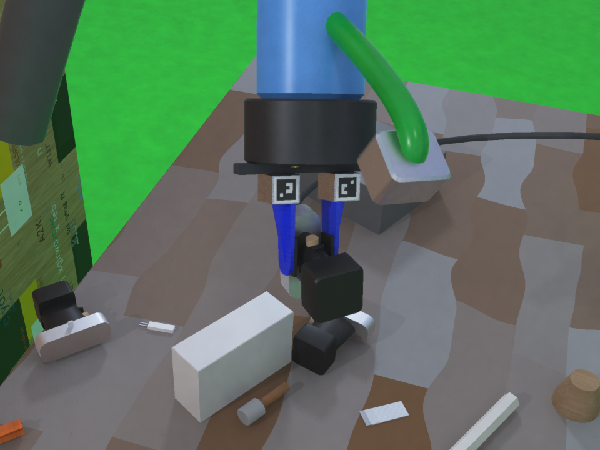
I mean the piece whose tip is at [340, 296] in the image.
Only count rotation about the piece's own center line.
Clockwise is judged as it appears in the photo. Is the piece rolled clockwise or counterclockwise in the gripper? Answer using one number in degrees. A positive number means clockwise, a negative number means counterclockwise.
-10.5

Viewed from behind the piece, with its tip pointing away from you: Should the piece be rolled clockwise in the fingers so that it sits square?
No

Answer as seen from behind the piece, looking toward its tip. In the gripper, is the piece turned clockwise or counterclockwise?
Clockwise
